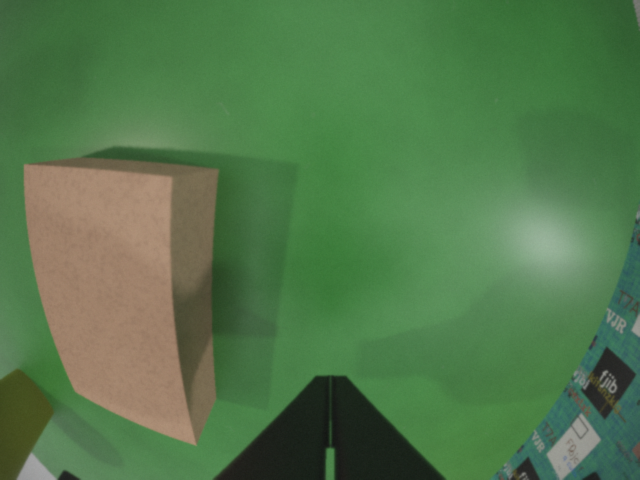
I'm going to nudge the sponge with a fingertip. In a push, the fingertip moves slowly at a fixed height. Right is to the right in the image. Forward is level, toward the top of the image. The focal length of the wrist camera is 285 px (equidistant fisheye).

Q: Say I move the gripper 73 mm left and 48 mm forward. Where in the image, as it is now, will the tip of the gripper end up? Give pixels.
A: (105, 236)

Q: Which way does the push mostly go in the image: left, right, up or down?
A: left

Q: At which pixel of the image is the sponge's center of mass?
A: (119, 307)

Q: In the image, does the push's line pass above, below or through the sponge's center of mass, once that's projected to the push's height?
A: Above it

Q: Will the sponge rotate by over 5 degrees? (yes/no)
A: yes
